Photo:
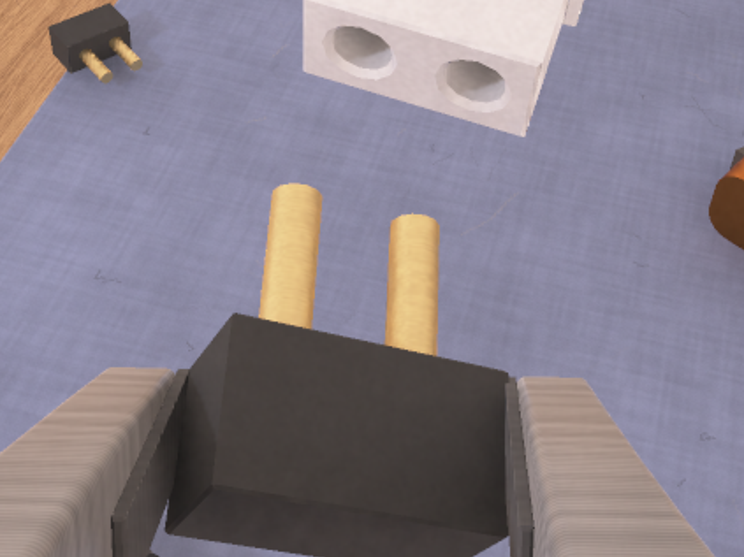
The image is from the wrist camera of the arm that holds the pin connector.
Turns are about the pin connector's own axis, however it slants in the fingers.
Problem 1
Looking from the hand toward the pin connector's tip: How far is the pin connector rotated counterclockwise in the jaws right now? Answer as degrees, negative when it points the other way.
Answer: -25
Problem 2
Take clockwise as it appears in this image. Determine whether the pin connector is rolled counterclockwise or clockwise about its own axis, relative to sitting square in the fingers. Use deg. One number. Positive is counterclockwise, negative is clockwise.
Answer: -25
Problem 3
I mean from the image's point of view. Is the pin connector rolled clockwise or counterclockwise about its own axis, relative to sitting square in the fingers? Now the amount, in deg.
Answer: 25 degrees clockwise
